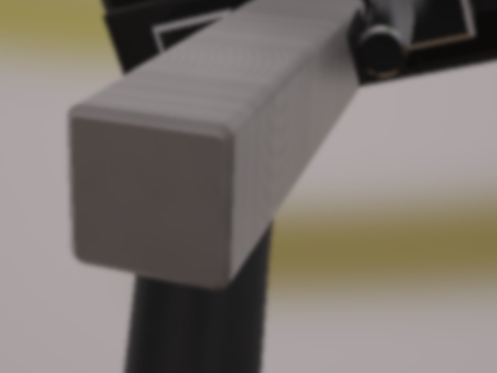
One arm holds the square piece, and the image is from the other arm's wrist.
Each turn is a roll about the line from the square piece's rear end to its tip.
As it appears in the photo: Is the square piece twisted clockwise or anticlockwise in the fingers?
clockwise

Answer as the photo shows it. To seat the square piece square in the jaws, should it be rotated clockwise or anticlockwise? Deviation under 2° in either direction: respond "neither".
anticlockwise
